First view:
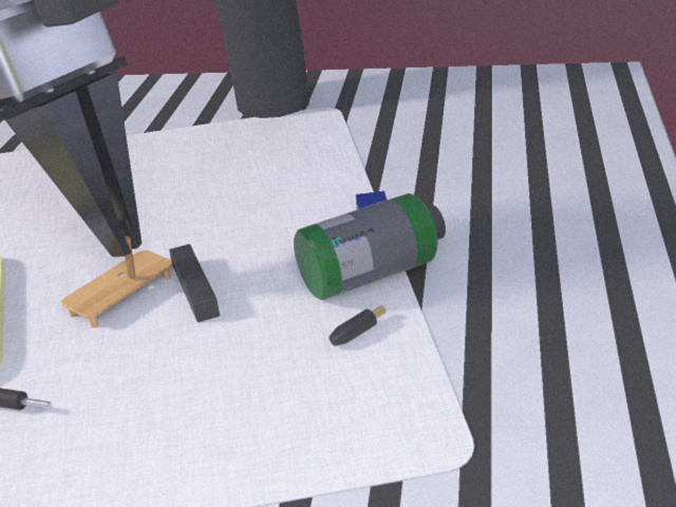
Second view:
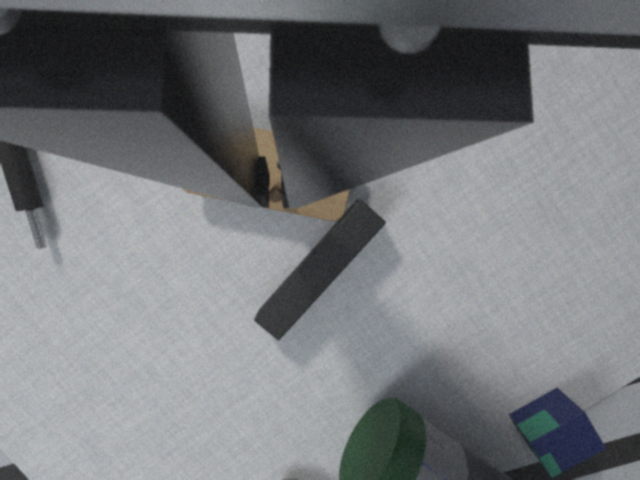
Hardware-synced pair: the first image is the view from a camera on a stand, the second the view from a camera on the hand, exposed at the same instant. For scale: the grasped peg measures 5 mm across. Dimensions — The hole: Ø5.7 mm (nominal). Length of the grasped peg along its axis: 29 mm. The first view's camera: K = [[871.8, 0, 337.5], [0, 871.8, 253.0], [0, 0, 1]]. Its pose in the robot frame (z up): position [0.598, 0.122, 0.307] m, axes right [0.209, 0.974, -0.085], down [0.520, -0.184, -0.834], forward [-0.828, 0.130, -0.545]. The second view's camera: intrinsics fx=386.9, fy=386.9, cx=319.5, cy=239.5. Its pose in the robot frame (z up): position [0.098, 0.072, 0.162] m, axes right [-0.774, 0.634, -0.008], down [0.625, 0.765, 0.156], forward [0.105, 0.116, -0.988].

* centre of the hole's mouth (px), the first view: (122, 274)
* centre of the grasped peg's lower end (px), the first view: (131, 276)
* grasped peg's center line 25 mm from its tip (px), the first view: (127, 243)
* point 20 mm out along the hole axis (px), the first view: (115, 248)
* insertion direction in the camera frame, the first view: [0.08, 0.83, 0.55]
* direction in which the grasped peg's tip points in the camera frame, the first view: [-0.01, 0.85, 0.53]
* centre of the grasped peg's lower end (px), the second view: (278, 188)
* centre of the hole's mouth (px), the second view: (283, 164)
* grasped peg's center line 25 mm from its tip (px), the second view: (275, 194)
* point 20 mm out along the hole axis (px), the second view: (277, 162)
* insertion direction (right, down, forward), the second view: [0.01, -0.16, 0.99]
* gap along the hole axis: 1.6 mm
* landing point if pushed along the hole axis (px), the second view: (279, 187)
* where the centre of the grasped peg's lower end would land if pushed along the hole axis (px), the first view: (132, 278)
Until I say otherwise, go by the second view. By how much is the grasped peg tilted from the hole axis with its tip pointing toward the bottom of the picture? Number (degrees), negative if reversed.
-4.1
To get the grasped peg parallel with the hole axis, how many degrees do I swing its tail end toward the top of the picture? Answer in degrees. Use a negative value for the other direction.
4.1
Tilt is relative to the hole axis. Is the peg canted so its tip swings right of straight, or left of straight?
Left
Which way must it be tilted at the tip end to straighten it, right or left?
right
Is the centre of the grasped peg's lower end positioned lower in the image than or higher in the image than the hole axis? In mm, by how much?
lower, 9.7 mm
